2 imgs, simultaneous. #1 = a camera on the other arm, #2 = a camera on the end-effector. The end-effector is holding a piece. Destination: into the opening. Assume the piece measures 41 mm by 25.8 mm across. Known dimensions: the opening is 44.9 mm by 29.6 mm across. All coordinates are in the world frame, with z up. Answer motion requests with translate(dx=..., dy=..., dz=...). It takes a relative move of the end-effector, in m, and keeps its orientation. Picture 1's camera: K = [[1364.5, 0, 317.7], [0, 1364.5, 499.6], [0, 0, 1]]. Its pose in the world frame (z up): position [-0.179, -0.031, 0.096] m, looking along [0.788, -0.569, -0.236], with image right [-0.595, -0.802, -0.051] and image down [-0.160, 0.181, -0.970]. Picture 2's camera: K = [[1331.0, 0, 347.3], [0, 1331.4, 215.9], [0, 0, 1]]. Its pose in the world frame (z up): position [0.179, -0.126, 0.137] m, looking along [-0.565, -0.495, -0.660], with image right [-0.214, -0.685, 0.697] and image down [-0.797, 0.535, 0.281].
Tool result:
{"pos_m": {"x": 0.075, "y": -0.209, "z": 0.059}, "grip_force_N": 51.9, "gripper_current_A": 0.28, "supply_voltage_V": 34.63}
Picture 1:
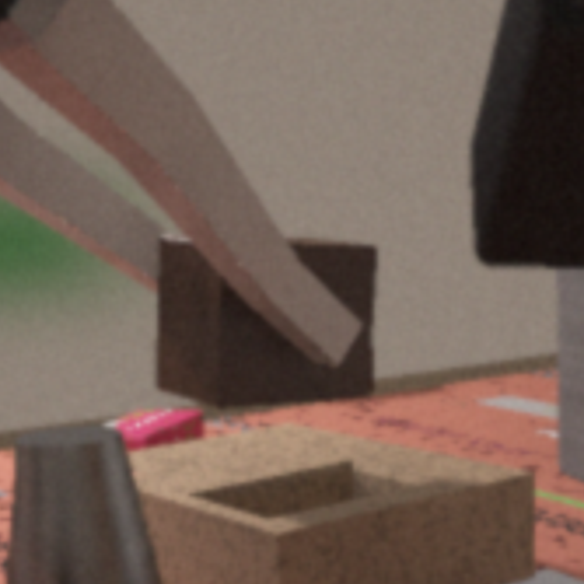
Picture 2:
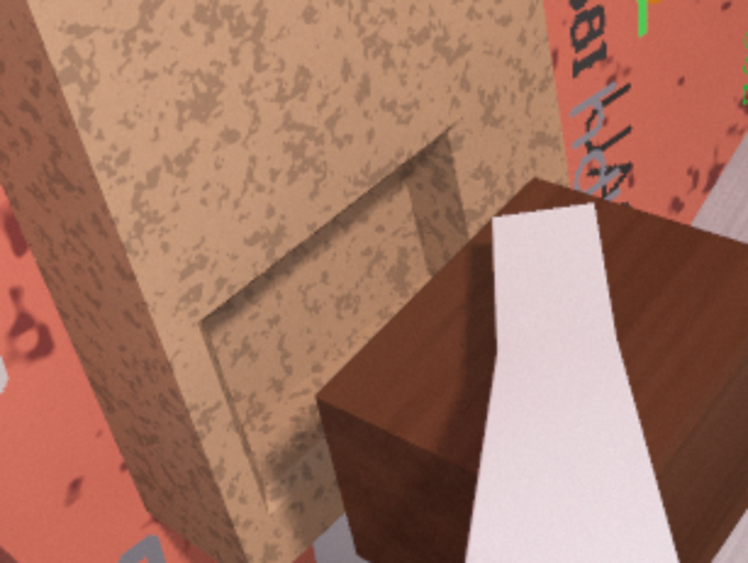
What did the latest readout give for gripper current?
0.28 A
